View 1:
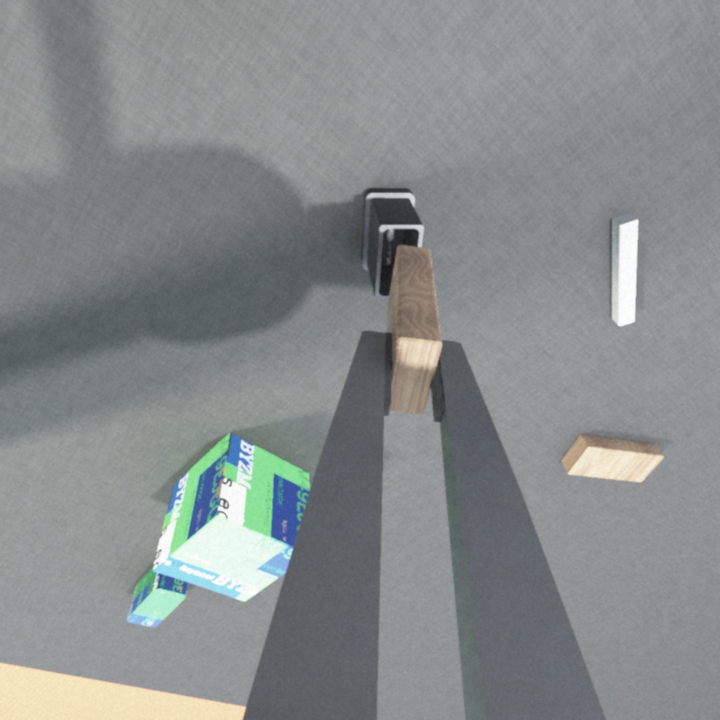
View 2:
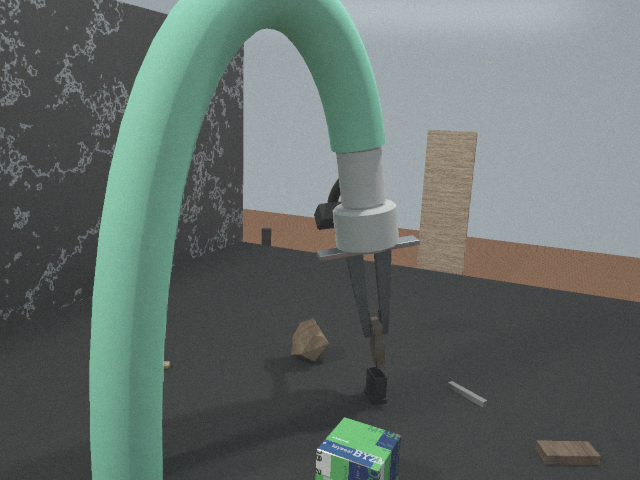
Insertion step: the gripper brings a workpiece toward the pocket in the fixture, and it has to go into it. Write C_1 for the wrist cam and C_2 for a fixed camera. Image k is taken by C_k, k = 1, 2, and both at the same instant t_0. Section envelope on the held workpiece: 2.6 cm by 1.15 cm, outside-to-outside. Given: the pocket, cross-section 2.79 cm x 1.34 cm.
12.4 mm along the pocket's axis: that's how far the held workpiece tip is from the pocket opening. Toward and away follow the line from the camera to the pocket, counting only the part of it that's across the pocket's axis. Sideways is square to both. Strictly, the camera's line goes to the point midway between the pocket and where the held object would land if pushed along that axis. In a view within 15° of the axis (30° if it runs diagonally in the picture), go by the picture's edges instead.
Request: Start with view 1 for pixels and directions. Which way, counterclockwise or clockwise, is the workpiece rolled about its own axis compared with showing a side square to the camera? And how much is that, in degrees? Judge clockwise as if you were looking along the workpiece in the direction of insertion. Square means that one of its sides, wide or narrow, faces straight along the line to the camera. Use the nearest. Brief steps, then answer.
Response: Across its tip, its midline runs from (393,277) to (422,280)
Square to the camera, that would run from (393,279) to (422,278)
So it's rolled about 12° clockwise
=> clockwise, 12°
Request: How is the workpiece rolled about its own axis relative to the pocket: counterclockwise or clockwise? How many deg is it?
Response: clockwise, 4°
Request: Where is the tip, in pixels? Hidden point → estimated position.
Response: (407,279)
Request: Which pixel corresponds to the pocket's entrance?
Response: (398,263)
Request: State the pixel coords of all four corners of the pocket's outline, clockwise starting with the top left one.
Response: (383,228), (419,228), (411,295), (378,295)
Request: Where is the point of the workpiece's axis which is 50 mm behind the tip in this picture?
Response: (411,364)
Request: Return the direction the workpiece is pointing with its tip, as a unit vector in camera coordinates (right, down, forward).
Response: [0.06, -0.61, 0.79]
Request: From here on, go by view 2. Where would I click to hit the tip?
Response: (378,363)
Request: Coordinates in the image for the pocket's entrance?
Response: (376,372)
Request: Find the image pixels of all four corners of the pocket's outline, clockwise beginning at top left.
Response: (368,367), (378,366), (386,377), (375,378)
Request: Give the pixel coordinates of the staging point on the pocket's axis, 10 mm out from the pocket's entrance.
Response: (377,364)
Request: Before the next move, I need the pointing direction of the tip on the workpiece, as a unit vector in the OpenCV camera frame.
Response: [0.11, 0.95, 0.28]
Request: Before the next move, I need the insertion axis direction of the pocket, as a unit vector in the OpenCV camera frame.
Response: [-0.04, 0.97, 0.23]
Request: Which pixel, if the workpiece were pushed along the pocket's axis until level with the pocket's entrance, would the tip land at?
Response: (378,372)
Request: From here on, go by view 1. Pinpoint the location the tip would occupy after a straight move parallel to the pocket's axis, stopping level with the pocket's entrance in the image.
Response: (402,263)
